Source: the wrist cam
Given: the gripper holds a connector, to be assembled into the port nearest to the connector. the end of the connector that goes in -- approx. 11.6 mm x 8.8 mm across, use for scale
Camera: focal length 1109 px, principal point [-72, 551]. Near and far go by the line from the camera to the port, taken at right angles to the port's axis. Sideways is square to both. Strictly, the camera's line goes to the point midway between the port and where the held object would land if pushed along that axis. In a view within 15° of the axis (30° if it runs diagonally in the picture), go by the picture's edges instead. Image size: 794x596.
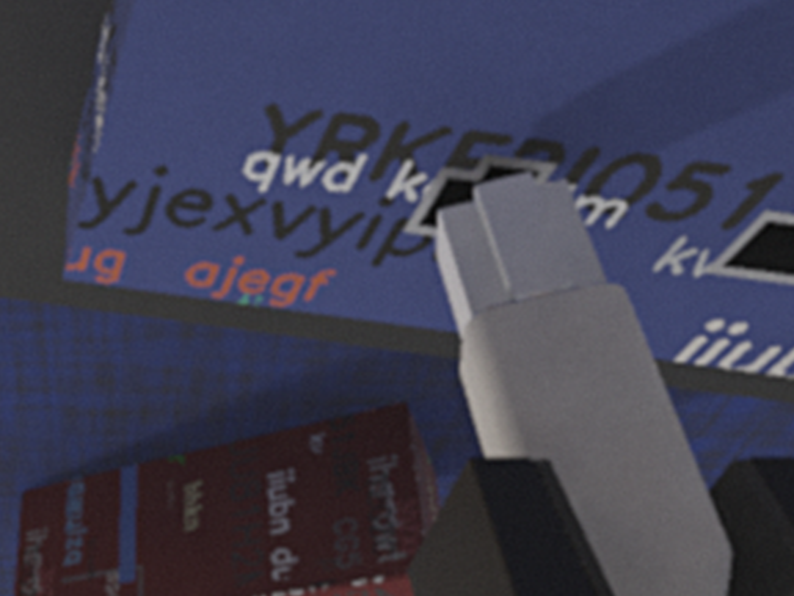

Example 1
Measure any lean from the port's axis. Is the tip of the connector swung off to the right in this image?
No.
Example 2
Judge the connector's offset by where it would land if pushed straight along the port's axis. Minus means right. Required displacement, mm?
1 mm
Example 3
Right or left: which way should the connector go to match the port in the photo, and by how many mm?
Left, 1 mm
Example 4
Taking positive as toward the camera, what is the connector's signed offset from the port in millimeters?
+3 mm
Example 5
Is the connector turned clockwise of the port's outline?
No.
